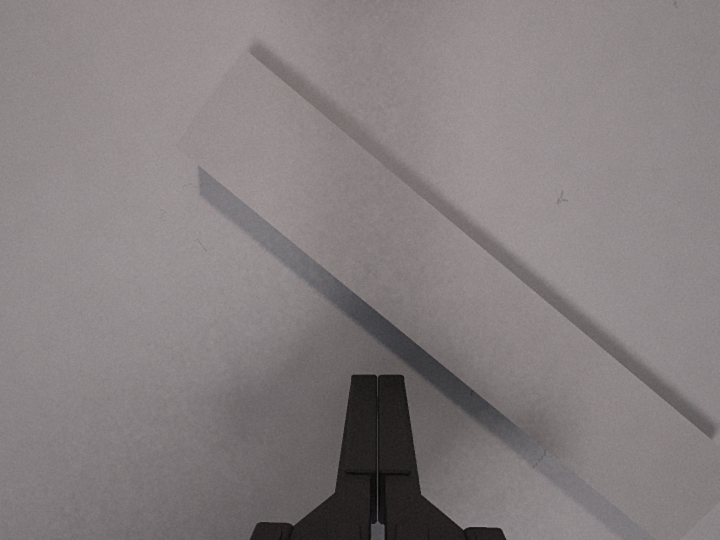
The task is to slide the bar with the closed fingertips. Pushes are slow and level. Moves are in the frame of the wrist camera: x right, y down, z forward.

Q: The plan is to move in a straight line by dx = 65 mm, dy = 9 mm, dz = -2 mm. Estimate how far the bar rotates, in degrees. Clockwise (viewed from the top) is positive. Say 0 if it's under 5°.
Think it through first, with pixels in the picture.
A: The push goes from (377, 400) to (593, 433).
In the picture, it goes mostly right.
The center of mass is at (461, 306).
The push's line passes below the center of mass.
Pushing right, below the center of mass, turns it counterclockwise.
Answer: -12

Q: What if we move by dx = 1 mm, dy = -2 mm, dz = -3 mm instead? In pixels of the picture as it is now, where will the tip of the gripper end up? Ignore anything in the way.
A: (380, 396)

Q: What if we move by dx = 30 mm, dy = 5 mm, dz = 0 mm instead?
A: (474, 416)
